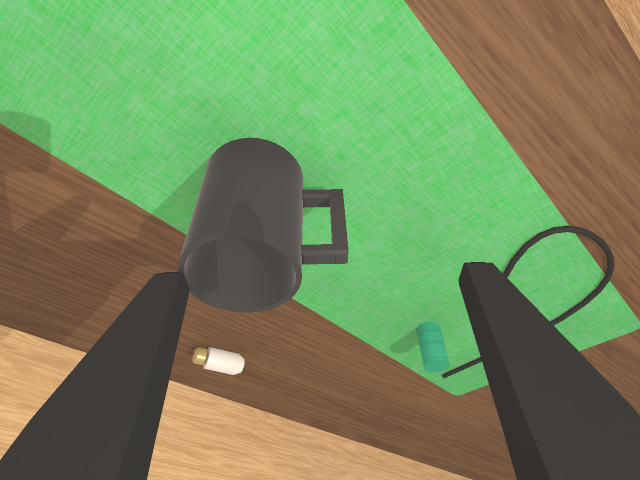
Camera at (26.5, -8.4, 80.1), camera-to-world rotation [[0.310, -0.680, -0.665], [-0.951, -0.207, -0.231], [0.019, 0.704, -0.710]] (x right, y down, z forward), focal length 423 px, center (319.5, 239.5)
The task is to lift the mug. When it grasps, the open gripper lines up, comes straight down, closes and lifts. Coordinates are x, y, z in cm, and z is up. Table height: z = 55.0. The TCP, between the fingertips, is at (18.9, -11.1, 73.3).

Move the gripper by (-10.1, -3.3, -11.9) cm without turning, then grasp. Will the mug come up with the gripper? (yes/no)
yes

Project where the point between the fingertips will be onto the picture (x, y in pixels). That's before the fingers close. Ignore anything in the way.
(318, 240)

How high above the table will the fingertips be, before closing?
6.4 cm
